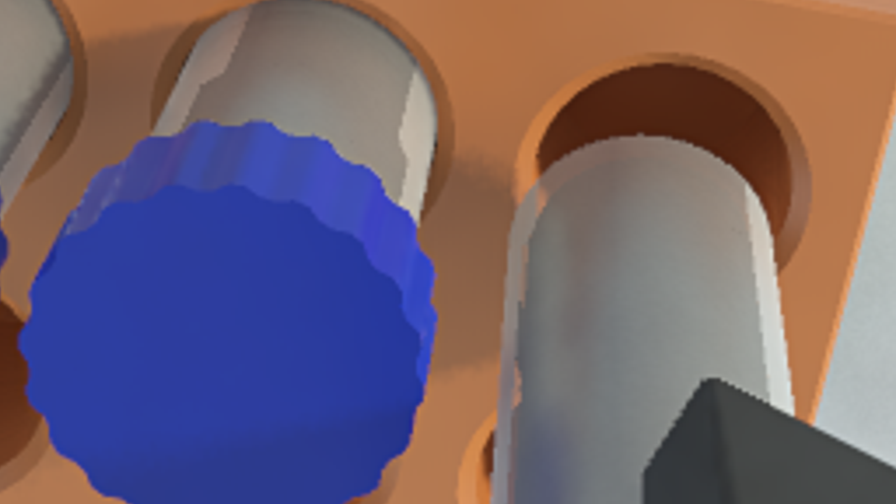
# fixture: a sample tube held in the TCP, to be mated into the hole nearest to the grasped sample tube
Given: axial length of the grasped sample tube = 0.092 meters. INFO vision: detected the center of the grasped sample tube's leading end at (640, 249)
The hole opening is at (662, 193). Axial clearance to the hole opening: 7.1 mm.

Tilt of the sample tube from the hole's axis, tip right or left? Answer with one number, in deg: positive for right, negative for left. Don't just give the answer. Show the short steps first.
Tip at (640, 249)
30 mm back along its center line: (644, 410)
If it were straight, that would be at (640, 393)
The difference has a component of 4.6 px right
At about 11.19 px/mm, that's 4.6 / 11.19 = 0.4 mm
Its back end leans asin(0.4 / 30) = 1° that way, so its tip points left
So: -1
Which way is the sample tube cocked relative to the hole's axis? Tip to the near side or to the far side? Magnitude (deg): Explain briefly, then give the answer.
Tip at (640, 249)
30 mm back along its center line: (644, 410)
If it were straight, that would be at (640, 393)
The difference has a component of 17.1 px to the far side
At about 9.78 px/mm, that's 17.1 / 9.78 = 1.7 mm
Its back end leans asin(1.7 / 30) = 3° that way, so its tip points to the near side
So: 3° to the near side
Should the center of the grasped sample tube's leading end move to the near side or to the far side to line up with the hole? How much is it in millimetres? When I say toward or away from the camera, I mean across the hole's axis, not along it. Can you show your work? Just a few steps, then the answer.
Tip at (640, 249), hole at (662, 193)
Gap along the axis ≈ 7.1 mm
Pushed straight in, it lands at (640, 220)
Its miss has a component of 26.6 px to the far side
Scale that way ≈ 8.87 px/mm
Offset = 26.6 / 8.87 = 3.0 mm
So: 3.0 mm to the near side
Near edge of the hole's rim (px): (661, 70)
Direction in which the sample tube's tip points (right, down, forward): [-0.02, -0.52, 0.85]
